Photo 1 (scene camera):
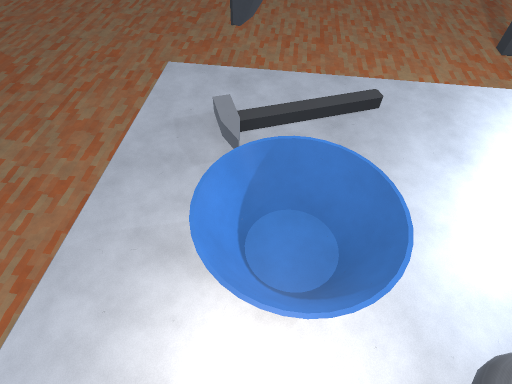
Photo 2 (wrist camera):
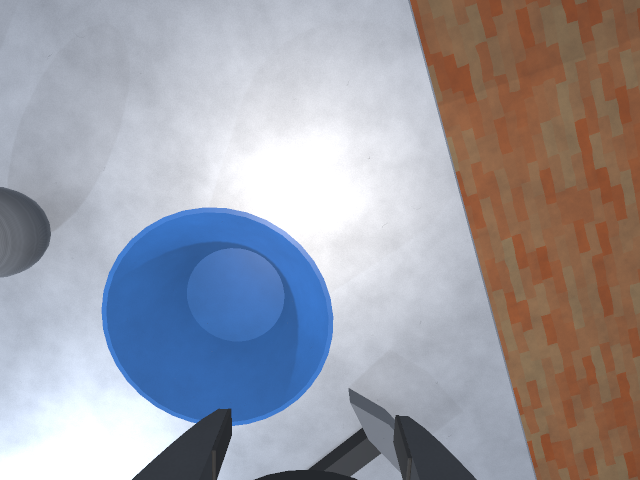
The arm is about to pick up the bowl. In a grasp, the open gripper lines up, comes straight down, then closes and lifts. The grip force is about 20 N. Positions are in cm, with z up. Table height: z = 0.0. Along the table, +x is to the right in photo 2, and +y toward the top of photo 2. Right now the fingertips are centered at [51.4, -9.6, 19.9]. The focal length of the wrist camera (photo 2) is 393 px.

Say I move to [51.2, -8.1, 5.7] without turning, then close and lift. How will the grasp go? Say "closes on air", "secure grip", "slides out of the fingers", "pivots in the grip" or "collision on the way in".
pivots in the grip

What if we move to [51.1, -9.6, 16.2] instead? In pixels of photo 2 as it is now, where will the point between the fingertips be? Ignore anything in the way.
[309, 375]

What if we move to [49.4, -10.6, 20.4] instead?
[258, 459]

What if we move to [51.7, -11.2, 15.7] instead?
[321, 398]

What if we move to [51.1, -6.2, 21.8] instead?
[302, 367]

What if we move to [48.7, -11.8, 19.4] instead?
[246, 466]

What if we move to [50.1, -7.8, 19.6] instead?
[279, 378]

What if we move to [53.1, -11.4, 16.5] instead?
[352, 414]

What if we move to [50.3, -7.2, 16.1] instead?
[292, 327]
